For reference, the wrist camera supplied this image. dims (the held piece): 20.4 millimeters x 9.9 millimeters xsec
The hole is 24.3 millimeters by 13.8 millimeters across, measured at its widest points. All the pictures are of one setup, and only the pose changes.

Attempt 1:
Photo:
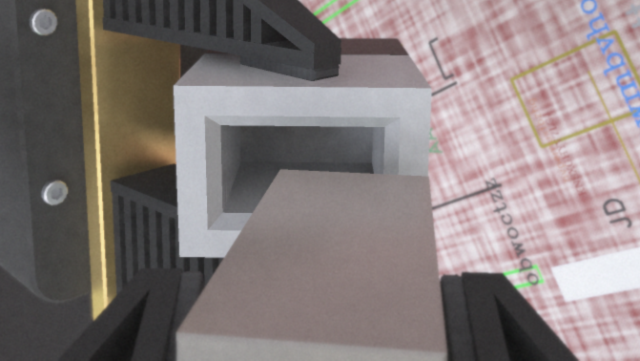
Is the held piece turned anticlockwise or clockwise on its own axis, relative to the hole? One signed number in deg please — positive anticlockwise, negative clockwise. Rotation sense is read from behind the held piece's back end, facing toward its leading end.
0
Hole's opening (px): (302, 174)
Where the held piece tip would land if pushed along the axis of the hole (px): (351, 189)
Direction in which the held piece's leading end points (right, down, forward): [0.13, -0.16, 0.98]

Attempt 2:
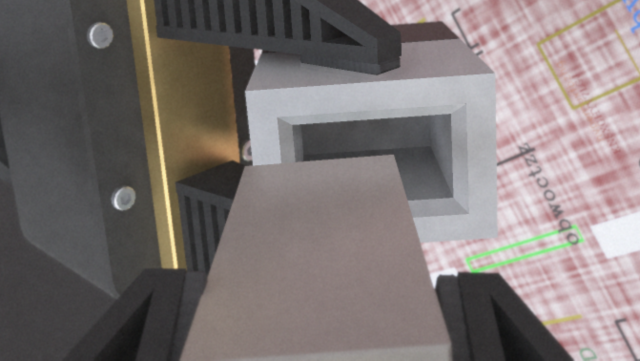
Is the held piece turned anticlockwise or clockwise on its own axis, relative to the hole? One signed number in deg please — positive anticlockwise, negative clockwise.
1
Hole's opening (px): (374, 166)
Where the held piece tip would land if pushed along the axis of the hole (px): (322, 167)
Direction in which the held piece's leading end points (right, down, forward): [0.01, -0.22, 0.98]

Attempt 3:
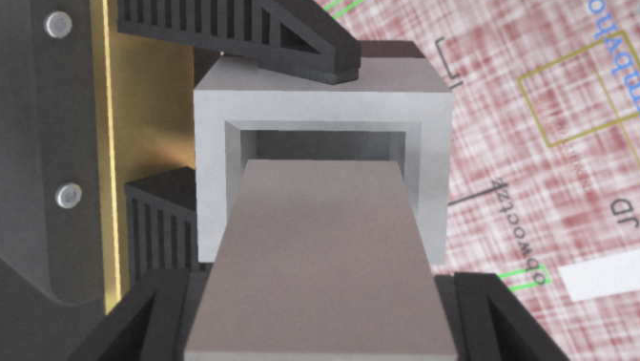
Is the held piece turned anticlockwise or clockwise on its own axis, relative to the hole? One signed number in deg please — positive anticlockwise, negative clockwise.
0
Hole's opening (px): (322, 179)
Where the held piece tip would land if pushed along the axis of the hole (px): (322, 179)
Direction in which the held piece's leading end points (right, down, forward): [0.01, -0.22, 0.98]
